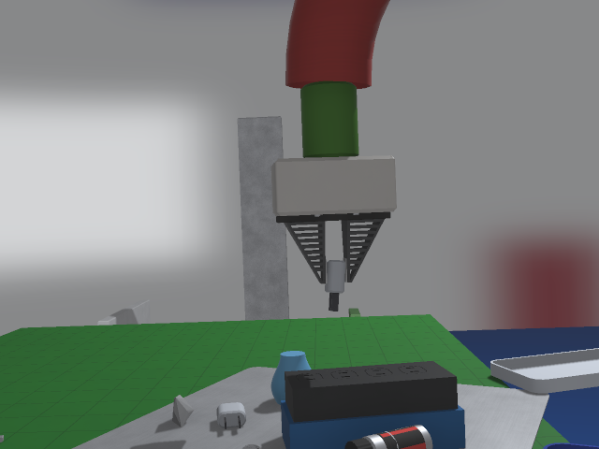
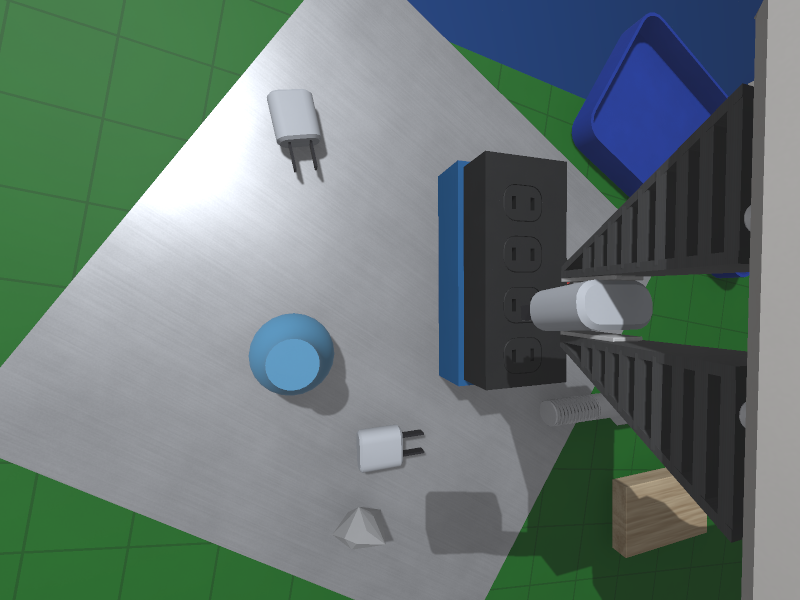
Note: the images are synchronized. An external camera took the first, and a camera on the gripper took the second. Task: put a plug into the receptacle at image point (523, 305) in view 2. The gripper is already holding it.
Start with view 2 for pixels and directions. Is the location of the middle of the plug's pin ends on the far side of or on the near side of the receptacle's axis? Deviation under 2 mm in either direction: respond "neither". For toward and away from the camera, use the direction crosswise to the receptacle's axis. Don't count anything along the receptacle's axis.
near side

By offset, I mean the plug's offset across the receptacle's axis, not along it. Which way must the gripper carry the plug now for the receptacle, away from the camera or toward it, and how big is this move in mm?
Away from the camera, 30.4 mm.

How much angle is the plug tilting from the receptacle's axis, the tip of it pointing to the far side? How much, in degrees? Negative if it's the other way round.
7

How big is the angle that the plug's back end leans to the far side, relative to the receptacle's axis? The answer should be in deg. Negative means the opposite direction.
-7

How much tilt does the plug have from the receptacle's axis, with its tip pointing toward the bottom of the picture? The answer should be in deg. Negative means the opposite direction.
6
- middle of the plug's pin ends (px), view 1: (333, 311)
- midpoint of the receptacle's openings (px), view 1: (344, 374)
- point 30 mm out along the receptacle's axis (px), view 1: (343, 339)
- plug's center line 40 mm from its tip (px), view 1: (335, 266)
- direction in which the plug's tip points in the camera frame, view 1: [-0.06, 0.99, -0.11]
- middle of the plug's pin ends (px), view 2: (535, 313)
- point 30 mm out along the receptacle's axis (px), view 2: (560, 306)
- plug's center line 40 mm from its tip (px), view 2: (606, 305)
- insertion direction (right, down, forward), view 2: [-0.30, -0.02, 0.95]
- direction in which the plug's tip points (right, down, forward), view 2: [-0.19, 0.09, 0.98]
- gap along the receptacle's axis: 49.8 mm
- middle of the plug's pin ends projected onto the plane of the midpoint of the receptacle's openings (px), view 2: (477, 308)
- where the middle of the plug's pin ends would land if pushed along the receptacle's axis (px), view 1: (335, 366)

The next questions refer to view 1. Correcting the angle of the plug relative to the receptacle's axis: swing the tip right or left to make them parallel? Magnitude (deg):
right, 5 degrees

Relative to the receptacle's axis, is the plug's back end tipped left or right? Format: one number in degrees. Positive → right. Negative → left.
5
